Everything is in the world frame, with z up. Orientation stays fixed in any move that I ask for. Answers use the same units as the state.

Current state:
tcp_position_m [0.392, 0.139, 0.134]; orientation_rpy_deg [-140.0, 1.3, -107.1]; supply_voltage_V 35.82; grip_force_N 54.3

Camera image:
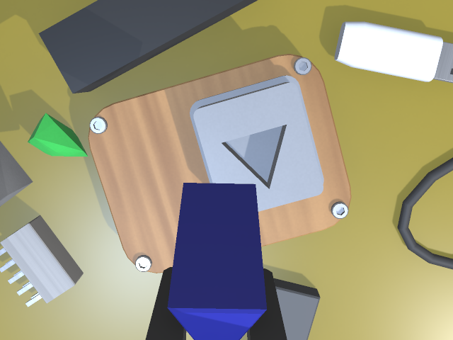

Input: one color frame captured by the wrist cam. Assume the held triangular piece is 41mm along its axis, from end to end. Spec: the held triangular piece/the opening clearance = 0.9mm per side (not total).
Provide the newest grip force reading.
54.3 N
